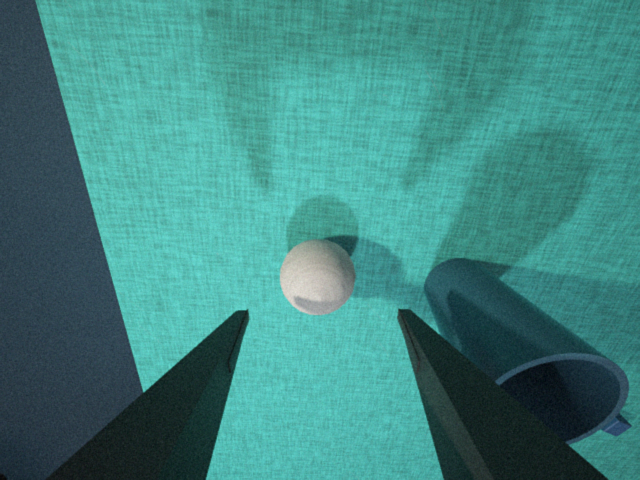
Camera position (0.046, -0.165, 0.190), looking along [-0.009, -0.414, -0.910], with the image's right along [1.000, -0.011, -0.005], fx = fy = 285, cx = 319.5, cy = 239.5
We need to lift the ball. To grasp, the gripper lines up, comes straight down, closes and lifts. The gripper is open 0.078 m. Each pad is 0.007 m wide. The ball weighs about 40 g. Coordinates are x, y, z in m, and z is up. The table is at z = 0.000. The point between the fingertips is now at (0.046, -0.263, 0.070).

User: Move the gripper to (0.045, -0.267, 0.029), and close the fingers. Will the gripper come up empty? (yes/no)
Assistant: no

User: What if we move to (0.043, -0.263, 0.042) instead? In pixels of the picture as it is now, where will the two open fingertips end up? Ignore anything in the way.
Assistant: (254, 284) and (381, 283)

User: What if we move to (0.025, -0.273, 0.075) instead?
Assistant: (208, 337) and (356, 336)
